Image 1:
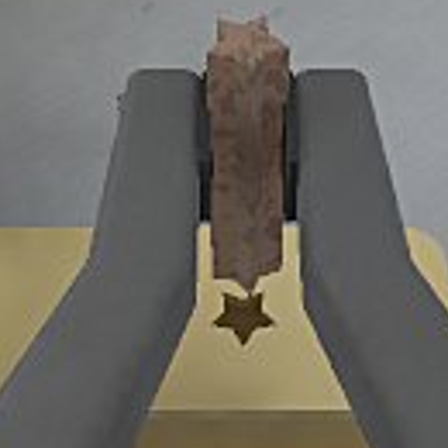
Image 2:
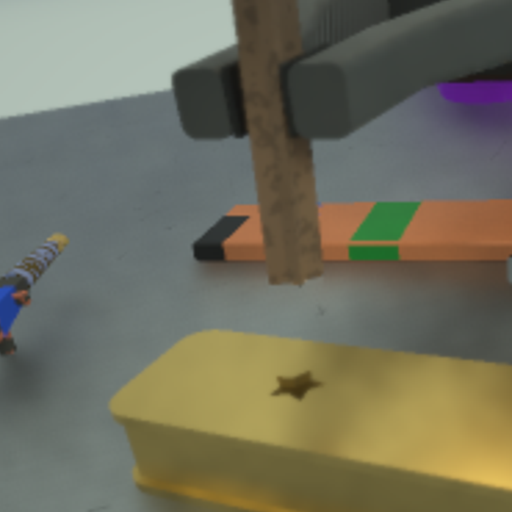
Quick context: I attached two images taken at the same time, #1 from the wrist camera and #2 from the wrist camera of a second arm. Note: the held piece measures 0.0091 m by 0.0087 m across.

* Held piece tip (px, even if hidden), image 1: (245, 266)
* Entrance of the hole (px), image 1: (243, 315)
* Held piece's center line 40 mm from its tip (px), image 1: (246, 52)
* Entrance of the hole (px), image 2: (296, 385)
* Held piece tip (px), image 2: (294, 278)
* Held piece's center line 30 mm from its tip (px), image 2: (271, 79)
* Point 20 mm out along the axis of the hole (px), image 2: (276, 275)
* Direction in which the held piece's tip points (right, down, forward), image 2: [0.08, 0.88, 0.47]
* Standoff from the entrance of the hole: 17.1 mm
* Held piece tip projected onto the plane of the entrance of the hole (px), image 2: (310, 369)
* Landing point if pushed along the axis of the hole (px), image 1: (244, 347)

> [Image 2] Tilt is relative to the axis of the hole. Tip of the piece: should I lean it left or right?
Right.

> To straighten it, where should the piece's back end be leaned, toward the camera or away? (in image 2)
It should be leaned toward the camera.

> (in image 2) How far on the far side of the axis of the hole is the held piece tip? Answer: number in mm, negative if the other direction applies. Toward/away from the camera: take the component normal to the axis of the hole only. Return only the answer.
4.5
